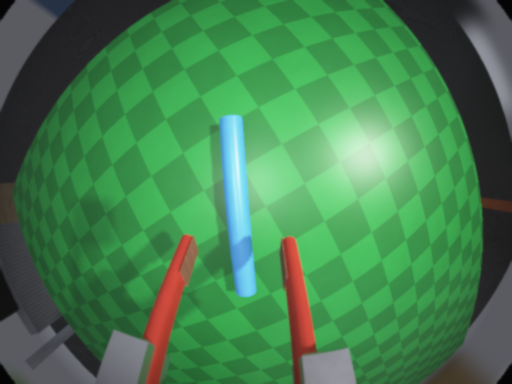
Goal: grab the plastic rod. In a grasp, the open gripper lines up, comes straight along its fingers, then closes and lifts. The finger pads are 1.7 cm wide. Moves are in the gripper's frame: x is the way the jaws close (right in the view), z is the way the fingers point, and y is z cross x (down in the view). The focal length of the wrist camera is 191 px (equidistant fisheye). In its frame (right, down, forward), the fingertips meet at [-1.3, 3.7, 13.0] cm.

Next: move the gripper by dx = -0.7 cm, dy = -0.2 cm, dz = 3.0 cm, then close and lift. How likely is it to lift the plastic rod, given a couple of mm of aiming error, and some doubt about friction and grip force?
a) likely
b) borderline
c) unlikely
c
